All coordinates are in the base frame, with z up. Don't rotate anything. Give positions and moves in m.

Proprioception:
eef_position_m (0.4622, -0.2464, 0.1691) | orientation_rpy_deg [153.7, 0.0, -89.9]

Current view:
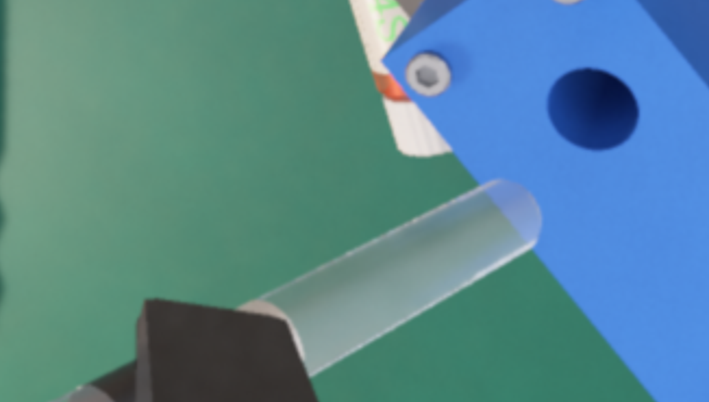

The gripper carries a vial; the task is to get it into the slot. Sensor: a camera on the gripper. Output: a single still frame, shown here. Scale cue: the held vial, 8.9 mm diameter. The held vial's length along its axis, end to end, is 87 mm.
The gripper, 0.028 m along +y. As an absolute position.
(0.4622, -0.2184, 0.1691)
